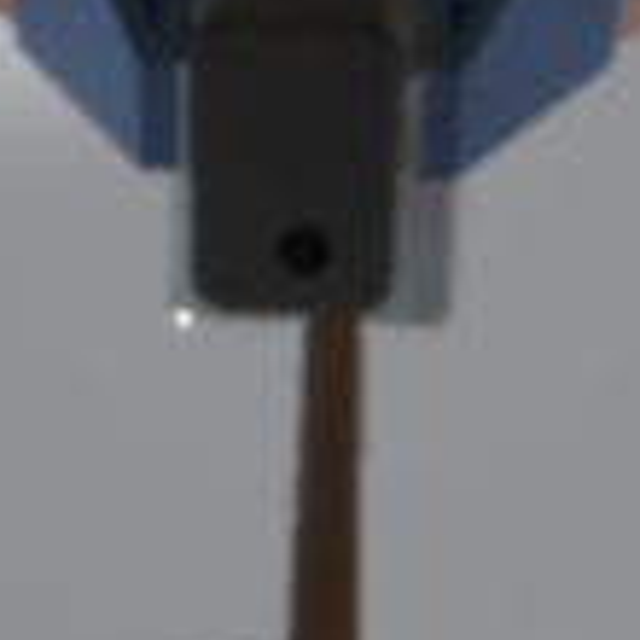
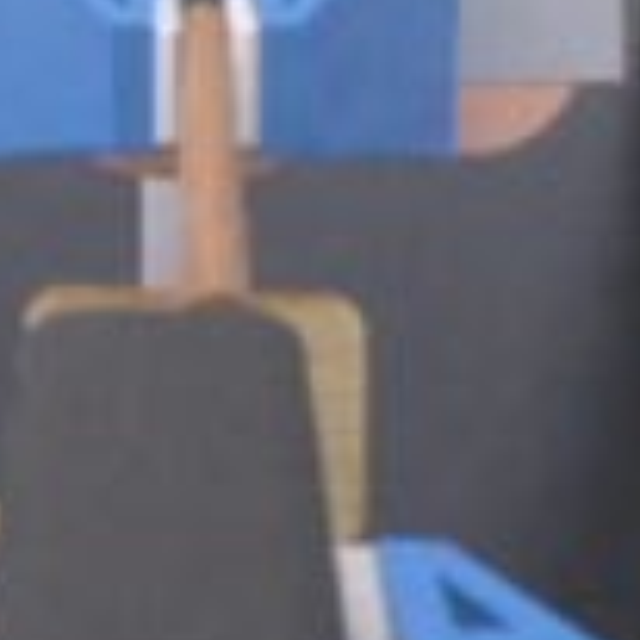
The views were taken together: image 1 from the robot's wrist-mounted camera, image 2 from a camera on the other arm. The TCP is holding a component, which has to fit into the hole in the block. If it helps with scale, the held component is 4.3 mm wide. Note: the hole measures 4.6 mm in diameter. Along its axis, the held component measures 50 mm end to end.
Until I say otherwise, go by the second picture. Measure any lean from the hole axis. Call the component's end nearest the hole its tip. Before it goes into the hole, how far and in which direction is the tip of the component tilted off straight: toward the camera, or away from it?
3° away from the camera
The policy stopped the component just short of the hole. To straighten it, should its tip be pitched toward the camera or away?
Its tip should be pitched toward the camera.
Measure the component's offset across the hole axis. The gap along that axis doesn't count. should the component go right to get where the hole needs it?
no
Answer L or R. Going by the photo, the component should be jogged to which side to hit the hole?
L
